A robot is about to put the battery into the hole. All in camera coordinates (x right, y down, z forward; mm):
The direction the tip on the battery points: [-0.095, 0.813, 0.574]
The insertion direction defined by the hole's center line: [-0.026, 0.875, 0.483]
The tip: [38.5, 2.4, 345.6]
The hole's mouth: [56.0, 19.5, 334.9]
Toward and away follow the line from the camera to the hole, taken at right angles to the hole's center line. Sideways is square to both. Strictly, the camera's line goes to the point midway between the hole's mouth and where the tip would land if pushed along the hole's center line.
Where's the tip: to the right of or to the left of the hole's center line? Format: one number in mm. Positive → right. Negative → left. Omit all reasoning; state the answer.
-20.6
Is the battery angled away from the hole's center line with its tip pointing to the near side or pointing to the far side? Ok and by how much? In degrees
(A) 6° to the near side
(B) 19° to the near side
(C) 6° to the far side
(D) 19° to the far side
C
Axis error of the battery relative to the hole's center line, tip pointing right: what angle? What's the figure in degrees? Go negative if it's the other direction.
-5
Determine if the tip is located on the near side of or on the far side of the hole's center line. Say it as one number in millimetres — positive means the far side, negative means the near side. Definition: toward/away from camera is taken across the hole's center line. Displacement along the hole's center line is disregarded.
14.2
